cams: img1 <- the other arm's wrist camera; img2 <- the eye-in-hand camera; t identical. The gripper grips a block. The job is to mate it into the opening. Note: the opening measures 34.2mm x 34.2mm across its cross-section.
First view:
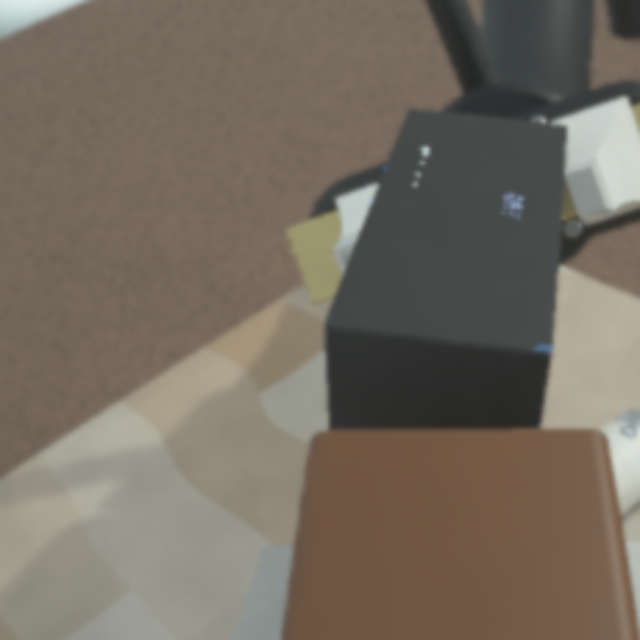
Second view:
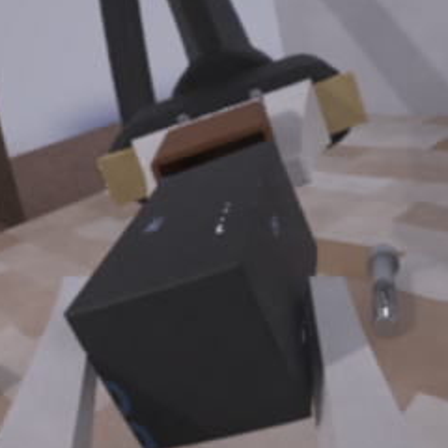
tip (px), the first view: (432, 423)
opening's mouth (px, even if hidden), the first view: (459, 525)
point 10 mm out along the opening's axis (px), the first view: (459, 474)
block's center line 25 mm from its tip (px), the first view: (453, 325)
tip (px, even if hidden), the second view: (239, 212)
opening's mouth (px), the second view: (228, 198)
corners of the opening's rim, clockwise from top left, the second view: (157, 166), (262, 130), (297, 230), (195, 262)
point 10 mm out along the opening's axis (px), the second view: (227, 209)
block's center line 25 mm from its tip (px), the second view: (227, 250)
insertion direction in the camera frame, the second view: [0.04, -0.18, 0.98]
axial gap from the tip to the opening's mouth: 19.8 mm
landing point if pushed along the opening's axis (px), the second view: (239, 191)
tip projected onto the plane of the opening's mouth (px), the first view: (430, 521)

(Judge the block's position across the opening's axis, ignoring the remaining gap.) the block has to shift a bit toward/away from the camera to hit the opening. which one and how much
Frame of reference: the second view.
away, 2.4 mm

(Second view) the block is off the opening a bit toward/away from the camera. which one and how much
toward, 2.4 mm

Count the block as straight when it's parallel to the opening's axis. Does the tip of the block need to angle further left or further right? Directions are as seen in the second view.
Further left

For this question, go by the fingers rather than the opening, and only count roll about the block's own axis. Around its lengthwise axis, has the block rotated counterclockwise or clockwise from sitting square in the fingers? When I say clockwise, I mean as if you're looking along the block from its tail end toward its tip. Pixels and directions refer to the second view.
counterclockwise

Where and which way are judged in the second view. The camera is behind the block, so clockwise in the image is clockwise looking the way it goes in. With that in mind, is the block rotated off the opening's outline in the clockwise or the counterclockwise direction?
It's rotated off in the counterclockwise direction.

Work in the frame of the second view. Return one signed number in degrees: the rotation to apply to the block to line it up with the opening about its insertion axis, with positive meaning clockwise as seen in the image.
3

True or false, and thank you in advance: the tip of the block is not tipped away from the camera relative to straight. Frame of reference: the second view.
True

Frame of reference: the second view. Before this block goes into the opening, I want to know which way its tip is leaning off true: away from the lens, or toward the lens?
Toward the lens
